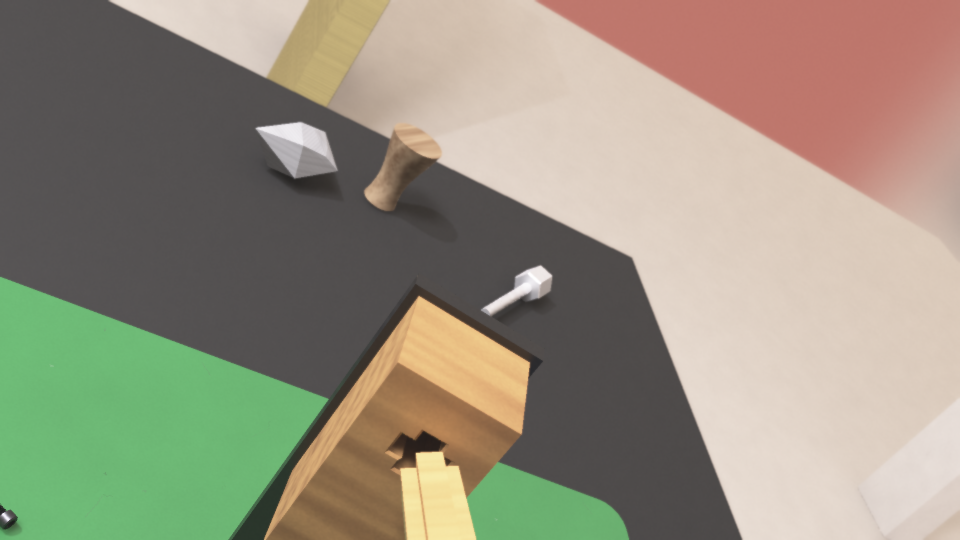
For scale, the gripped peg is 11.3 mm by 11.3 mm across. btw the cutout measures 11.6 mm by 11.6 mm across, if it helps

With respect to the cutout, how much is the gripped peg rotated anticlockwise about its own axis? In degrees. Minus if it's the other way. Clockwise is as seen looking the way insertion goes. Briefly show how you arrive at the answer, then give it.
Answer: Across its tip, its midline runs from (400,480) to (458,478)
Matched to the cutout, that would run from (405,466) to (453,493)
So it's rolled about 33° anticlockwise
Answer: 33
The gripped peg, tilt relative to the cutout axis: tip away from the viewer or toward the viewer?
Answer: away
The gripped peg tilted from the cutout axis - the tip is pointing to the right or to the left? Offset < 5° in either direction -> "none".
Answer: left
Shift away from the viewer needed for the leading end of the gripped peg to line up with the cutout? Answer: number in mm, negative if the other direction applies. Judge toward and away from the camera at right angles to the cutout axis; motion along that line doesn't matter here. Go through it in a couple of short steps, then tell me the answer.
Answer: Tip at (429,479), cutout at (419,457)
Gap along the axis ≈ 3.9 mm
Pushed straight in, it lands at (432,466)
Its miss has a component of 6.1 px away from the viewer
Scale that way ≈ 3.89 px/mm
Offset = 6.1 / 3.89 = 1.6 mm
Answer: -1.6
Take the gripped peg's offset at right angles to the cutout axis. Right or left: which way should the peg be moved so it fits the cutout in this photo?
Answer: left
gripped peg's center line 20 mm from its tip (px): (436,523)
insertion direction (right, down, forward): [0.11, -0.48, 0.87]
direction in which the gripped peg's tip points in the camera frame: [-0.11, -0.19, 0.98]
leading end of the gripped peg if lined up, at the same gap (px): (416,470)
